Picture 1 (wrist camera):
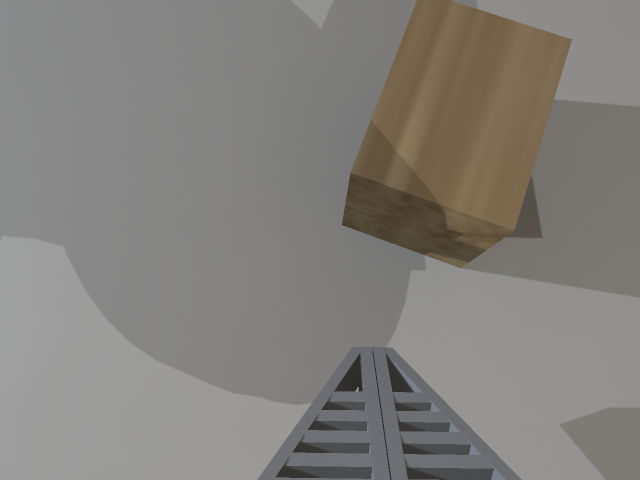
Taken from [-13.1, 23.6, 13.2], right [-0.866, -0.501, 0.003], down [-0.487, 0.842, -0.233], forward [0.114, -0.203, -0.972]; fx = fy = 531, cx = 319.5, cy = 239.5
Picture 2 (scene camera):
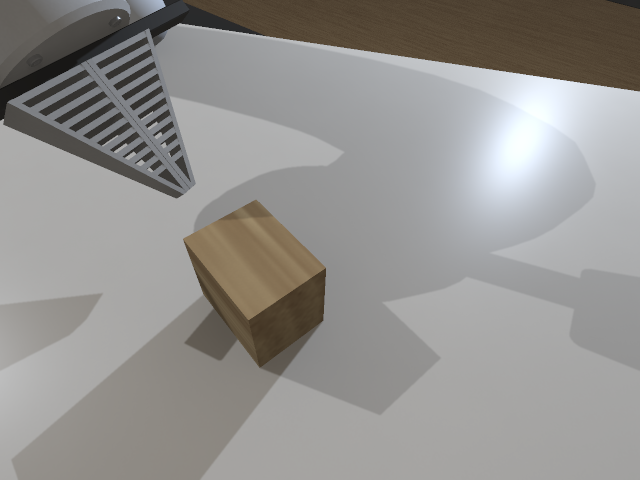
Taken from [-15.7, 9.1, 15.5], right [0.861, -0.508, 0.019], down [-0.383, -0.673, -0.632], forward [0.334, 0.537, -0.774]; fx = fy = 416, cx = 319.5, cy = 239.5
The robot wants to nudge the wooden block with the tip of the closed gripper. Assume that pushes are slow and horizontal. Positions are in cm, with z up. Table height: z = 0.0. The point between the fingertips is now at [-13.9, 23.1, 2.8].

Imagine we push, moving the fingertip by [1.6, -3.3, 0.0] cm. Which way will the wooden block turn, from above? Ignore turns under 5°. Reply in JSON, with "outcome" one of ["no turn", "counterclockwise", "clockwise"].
{"outcome": "clockwise"}
